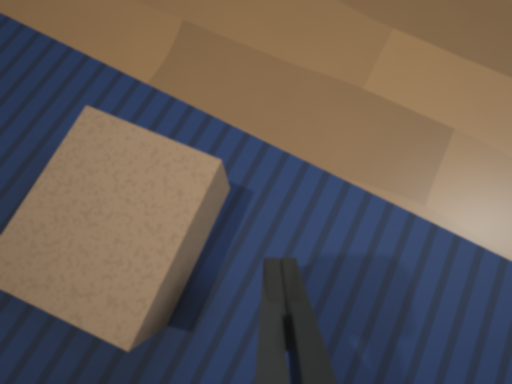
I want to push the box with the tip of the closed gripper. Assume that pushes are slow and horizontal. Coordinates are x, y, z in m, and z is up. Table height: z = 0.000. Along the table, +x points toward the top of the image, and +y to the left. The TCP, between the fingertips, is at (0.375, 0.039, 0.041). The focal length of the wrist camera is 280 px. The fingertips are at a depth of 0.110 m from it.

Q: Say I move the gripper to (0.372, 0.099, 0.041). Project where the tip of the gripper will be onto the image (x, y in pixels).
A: (125, 284)

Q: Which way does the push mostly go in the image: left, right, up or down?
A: left

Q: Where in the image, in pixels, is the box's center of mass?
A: (129, 223)

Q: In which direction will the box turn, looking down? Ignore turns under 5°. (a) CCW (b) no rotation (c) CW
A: c

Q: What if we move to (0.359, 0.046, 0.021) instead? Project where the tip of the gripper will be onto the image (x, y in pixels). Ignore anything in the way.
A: (260, 311)

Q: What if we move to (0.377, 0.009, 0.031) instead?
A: (345, 270)

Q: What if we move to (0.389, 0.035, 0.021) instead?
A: (283, 244)
